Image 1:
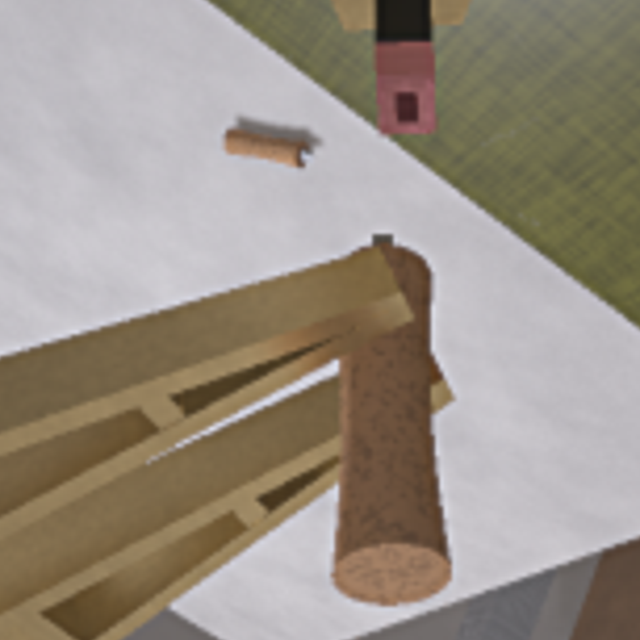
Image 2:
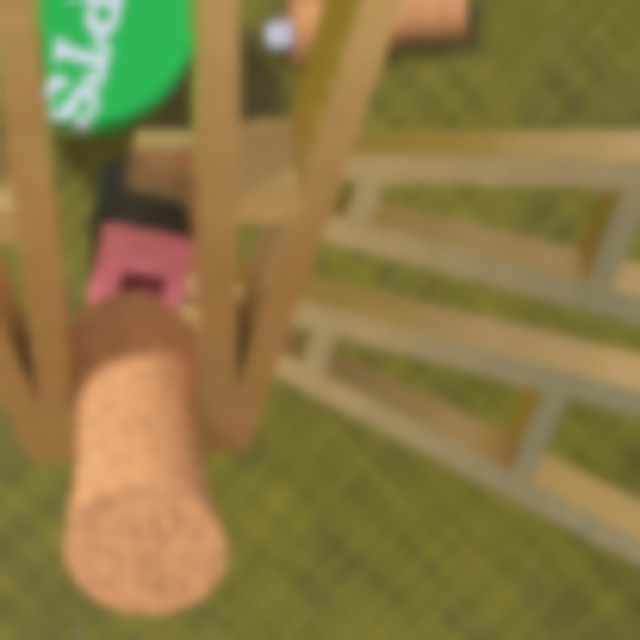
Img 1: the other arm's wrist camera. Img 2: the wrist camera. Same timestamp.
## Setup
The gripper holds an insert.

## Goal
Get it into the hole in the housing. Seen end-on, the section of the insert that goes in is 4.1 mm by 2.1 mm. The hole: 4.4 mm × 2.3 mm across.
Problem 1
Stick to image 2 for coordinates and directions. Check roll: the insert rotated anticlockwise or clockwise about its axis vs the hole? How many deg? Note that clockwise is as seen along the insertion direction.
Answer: Hard to tell from this view: probably between 33 degrees clockwise and 0 degrees. I'd look again from closer, or from another side.
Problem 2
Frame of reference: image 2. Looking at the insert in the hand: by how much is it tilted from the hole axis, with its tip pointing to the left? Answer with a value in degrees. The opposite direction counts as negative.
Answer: 0
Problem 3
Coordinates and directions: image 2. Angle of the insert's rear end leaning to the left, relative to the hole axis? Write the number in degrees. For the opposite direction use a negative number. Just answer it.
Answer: 0
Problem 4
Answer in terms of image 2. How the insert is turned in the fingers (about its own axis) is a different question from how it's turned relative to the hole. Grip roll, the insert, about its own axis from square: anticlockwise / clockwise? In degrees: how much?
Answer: Unclear from this view: probably between 50 degrees clockwise and 17 degrees clockwise. A closer look or another angle would help.
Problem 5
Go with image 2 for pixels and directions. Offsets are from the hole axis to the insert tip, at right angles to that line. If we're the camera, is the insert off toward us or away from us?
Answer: toward us
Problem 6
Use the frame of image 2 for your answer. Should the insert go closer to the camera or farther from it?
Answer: Farther
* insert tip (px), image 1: (381, 247)
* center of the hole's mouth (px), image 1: (406, 107)
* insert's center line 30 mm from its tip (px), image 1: (389, 509)
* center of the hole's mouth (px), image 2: (141, 286)
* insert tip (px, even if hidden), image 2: (131, 329)
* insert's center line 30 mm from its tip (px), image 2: (142, 505)
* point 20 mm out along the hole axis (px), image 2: (148, 378)
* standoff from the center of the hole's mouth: 18.1 mm
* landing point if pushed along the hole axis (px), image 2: (127, 248)
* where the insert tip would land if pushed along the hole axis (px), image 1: (378, 123)
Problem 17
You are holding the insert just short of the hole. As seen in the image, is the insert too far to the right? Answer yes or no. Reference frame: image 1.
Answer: No
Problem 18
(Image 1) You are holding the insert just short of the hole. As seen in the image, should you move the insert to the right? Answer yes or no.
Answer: Yes
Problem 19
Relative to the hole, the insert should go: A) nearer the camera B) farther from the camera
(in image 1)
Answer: A
